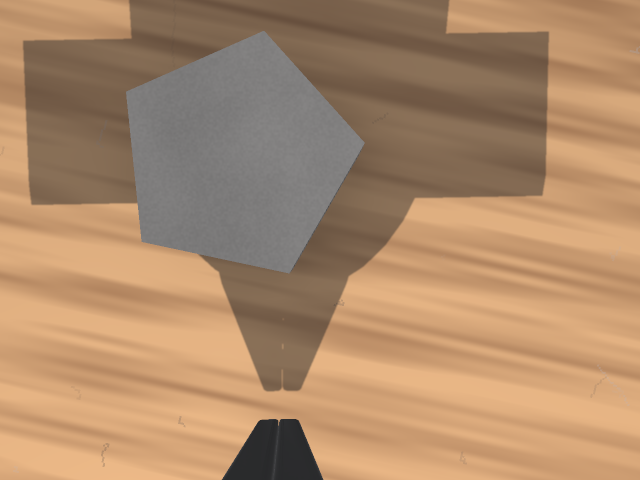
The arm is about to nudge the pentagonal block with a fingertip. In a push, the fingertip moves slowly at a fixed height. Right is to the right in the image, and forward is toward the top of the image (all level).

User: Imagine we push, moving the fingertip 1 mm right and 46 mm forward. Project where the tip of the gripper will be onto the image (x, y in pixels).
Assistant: [284, 233]

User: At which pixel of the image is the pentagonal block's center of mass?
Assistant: [242, 161]

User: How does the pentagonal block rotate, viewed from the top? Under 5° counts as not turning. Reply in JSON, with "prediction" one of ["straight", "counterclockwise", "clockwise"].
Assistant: {"prediction": "counterclockwise"}

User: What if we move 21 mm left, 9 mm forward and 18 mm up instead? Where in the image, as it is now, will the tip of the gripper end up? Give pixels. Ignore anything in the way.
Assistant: [166, 419]
